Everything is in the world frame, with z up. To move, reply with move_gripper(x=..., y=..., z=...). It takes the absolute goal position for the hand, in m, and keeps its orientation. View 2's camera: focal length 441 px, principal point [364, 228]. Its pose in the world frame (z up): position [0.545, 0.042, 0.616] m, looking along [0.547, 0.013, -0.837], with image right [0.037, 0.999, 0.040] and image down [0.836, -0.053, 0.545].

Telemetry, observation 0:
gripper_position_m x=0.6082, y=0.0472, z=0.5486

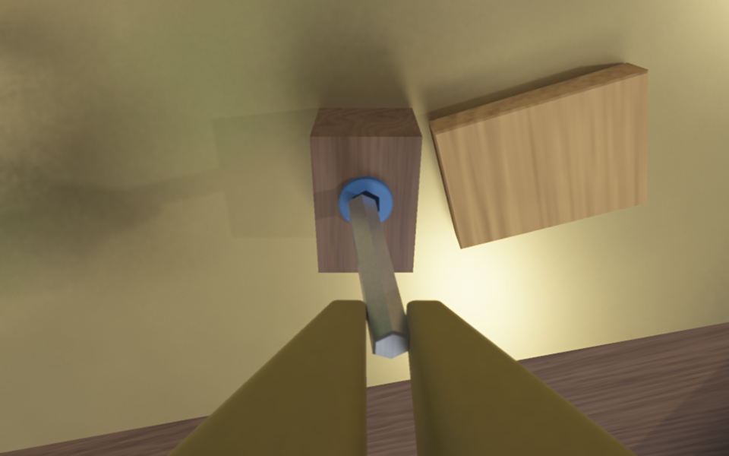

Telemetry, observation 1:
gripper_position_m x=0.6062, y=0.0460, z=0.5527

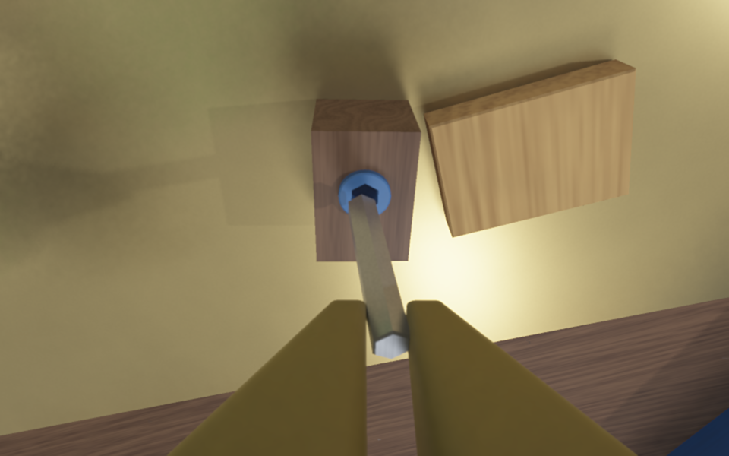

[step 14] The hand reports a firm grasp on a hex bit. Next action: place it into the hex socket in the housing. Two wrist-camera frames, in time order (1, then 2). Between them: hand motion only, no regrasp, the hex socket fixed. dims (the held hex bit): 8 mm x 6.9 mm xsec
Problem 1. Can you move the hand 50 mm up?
move_gripper(x=0.6062, y=0.0460, z=0.6027)
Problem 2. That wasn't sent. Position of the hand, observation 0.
x=0.6082, y=0.0472, z=0.5486
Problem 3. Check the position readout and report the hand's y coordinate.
0.0460
